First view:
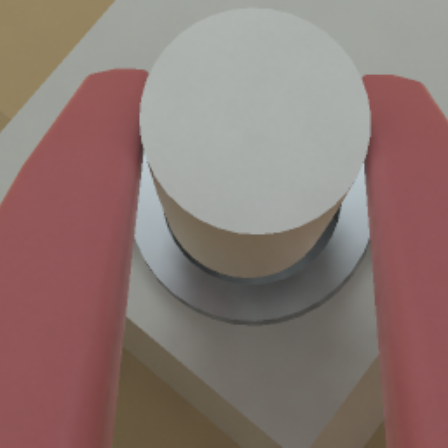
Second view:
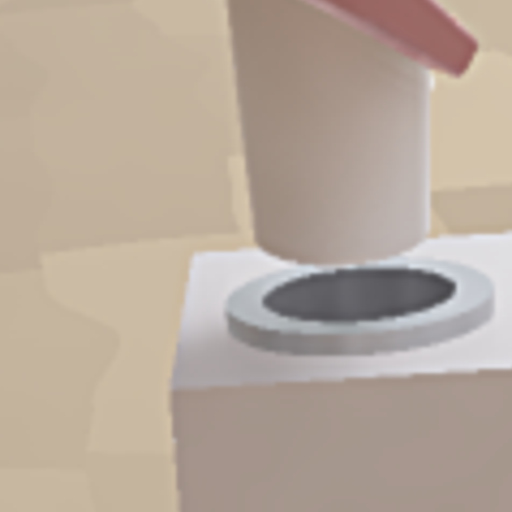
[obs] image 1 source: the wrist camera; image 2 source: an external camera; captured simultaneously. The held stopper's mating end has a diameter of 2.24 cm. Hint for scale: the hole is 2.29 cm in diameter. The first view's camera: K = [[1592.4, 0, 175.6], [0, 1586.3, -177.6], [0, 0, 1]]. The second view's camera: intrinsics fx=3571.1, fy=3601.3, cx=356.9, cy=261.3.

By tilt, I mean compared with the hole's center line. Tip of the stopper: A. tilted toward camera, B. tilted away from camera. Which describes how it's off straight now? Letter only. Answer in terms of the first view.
B
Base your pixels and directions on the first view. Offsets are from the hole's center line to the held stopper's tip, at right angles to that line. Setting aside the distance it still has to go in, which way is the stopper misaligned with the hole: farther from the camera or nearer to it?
Nearer
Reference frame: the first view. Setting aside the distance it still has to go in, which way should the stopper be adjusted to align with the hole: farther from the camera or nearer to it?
Farther
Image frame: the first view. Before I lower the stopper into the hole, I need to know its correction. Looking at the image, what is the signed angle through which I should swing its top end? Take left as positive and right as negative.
5°
